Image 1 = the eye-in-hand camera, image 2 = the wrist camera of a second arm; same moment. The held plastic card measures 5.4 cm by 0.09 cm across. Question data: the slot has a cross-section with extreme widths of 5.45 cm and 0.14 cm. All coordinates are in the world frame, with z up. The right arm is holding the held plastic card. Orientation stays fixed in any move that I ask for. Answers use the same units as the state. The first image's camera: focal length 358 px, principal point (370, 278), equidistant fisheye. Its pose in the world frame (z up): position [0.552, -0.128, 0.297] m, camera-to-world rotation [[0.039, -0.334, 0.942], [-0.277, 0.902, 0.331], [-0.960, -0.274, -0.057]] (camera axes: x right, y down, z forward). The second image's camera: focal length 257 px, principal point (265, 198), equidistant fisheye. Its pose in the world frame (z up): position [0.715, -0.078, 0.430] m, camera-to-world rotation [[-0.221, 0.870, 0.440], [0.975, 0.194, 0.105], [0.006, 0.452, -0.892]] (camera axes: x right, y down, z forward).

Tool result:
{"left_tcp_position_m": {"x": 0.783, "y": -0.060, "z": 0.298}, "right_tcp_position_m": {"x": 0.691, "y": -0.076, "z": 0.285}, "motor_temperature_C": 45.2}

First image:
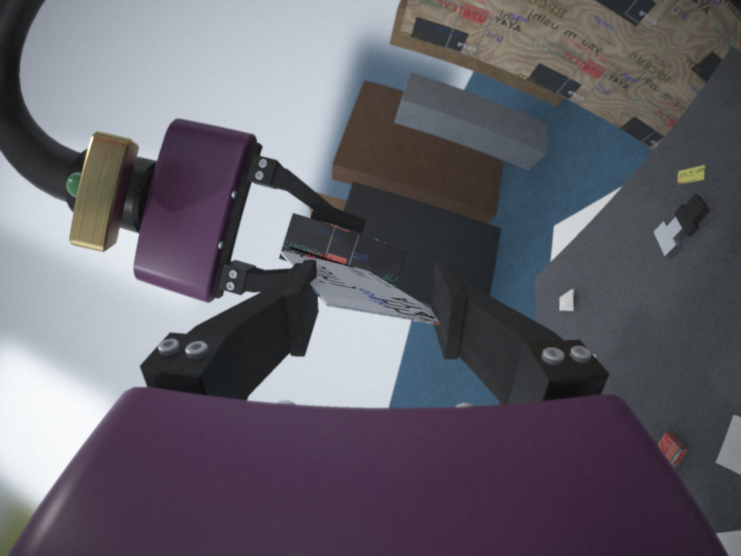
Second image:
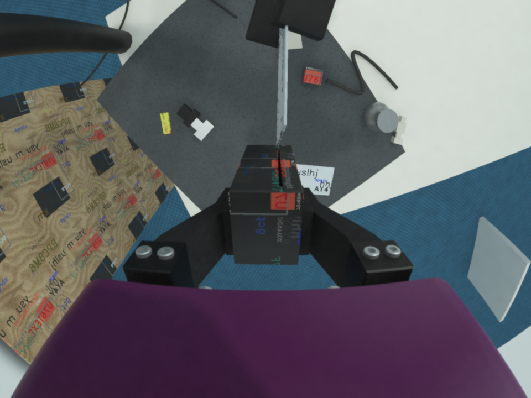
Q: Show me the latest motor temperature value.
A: 45.2 C

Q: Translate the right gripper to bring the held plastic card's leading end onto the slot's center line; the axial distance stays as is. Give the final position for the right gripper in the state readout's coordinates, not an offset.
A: {"x": 0.691, "y": -0.076, "z": 0.282}

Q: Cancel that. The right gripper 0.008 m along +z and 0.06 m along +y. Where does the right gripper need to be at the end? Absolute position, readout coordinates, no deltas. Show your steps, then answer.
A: Now at {"x": 0.691, "y": -0.076, "z": 0.285}
Move by {"x": 0.000, "y": 0.060, "z": 0.008}
x: 0.691 + 0.000 = 0.691
y: -0.076 + 0.060 = -0.016
z: 0.285 + 0.008 = 0.293
Answer: {"x": 0.691, "y": -0.016, "z": 0.293}
